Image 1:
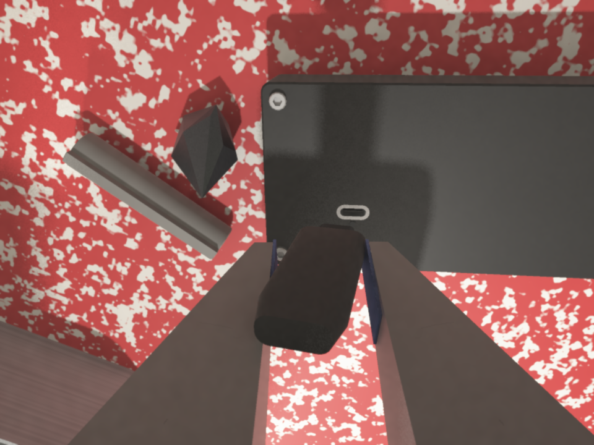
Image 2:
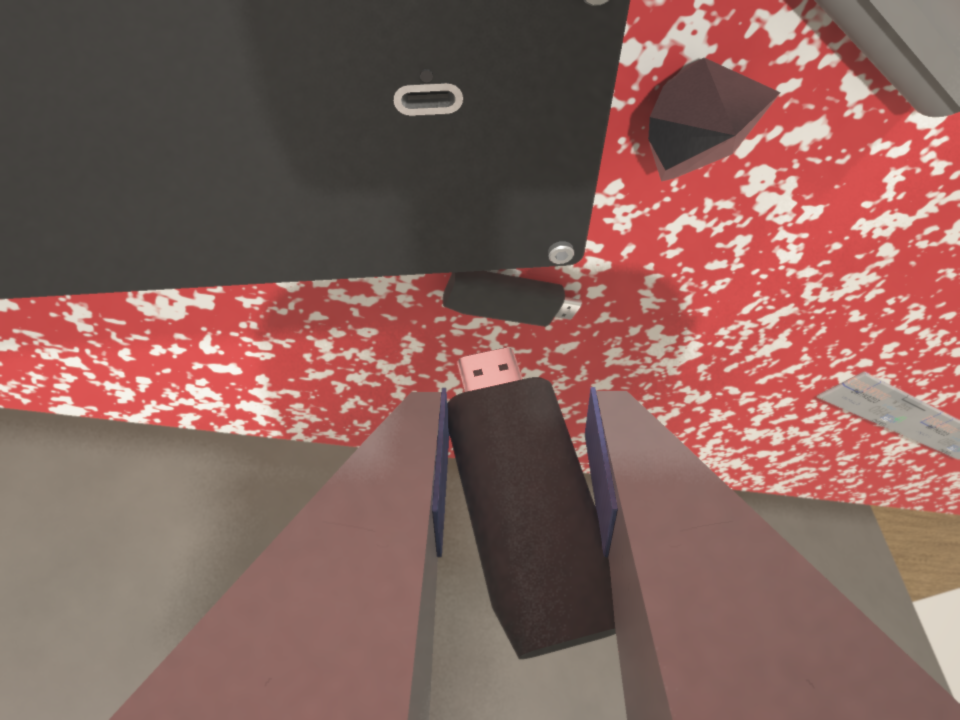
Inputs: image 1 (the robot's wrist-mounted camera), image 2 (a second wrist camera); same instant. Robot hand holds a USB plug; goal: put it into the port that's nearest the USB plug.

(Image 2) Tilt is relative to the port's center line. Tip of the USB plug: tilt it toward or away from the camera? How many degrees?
Away, 2°
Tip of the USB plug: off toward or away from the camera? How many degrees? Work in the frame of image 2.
Toward, 2°
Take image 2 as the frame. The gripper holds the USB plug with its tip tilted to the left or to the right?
The tip is tilted to the left.
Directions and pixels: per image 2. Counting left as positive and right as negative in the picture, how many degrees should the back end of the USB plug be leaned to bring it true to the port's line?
10°
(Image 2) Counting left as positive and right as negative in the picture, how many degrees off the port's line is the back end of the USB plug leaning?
-10°
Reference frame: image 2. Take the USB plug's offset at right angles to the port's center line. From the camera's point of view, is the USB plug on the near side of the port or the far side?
The far side.
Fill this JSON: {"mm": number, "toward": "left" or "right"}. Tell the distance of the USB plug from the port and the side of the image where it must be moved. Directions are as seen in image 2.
{"mm": 5.7, "toward": "left"}
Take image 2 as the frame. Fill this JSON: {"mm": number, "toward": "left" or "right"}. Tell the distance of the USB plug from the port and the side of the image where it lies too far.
{"mm": 5.7, "toward": "right"}
